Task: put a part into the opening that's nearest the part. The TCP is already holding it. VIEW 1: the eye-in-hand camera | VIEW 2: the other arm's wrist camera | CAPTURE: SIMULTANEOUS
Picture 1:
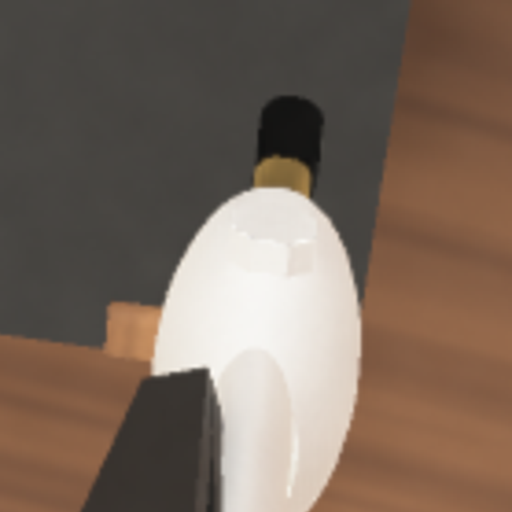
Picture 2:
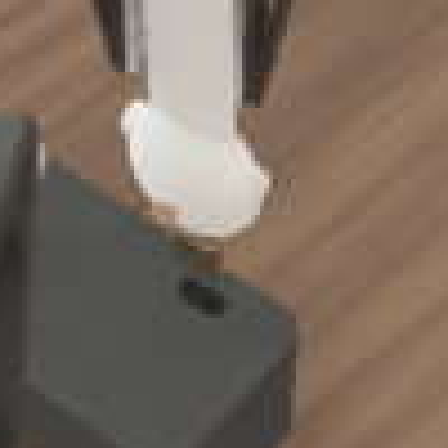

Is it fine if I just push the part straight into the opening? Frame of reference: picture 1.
Yes. It's lined up and straight, so push it straight in.
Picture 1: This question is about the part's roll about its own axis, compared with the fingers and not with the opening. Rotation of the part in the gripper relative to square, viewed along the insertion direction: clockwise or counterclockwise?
Clockwise
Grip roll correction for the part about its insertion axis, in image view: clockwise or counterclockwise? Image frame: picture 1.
counterclockwise
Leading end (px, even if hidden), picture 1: (278, 217)
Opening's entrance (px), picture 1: (287, 161)
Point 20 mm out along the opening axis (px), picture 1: (271, 271)
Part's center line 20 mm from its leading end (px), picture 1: (260, 338)
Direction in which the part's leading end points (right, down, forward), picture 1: [0.01, -0.62, 0.79]
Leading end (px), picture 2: (198, 261)
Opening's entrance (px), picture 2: (200, 296)
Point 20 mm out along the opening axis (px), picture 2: (198, 228)
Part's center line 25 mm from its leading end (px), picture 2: (194, 168)
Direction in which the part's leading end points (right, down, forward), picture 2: [0.01, 0.45, 0.89]
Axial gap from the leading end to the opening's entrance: 11 mm
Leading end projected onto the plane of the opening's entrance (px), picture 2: (200, 296)
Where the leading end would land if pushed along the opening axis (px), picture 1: (286, 160)
